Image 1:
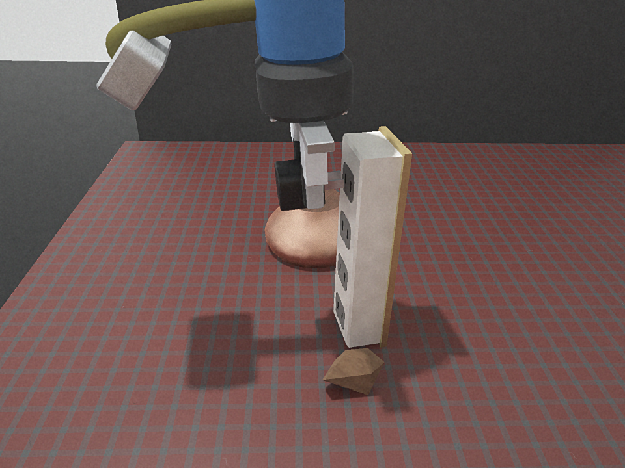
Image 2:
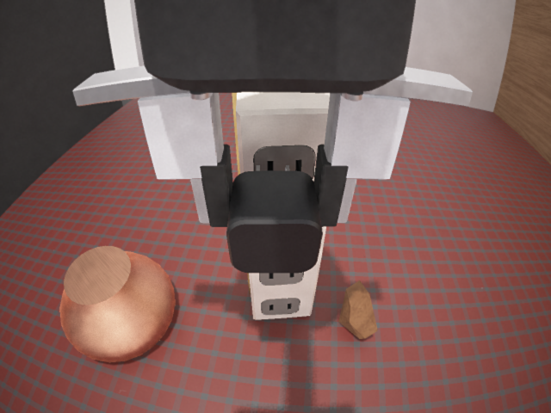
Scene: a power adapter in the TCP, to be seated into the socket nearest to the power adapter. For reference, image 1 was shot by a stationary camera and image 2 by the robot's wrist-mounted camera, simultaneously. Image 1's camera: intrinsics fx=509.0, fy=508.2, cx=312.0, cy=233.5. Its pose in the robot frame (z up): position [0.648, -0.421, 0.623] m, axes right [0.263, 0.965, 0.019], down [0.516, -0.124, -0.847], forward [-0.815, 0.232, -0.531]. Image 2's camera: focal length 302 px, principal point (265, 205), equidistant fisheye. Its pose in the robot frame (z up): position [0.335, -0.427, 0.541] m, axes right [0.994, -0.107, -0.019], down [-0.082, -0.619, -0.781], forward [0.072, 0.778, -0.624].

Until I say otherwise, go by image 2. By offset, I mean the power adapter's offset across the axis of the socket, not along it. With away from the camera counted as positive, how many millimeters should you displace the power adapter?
1.1 mm
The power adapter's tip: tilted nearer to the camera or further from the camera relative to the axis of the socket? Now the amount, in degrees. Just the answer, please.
Nearer, 3 deg
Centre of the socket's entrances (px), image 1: (348, 182)
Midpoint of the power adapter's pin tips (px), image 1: (342, 178)
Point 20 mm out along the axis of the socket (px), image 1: (319, 184)
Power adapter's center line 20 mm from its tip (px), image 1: (313, 182)
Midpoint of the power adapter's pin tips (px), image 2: (272, 170)
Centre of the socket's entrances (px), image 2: (284, 167)
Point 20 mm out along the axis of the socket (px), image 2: (290, 194)
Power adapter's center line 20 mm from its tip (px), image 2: (273, 200)
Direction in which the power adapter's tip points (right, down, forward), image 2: [0.01, -0.68, 0.74]
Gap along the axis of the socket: 2.3 mm
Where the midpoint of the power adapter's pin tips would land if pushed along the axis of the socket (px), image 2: (272, 167)
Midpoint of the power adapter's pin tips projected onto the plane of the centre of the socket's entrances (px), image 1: (345, 178)
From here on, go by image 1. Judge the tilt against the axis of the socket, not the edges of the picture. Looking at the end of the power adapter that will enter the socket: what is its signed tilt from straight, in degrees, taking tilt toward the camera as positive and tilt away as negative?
5°
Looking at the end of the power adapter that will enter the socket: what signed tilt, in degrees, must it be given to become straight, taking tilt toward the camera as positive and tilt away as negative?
-5°
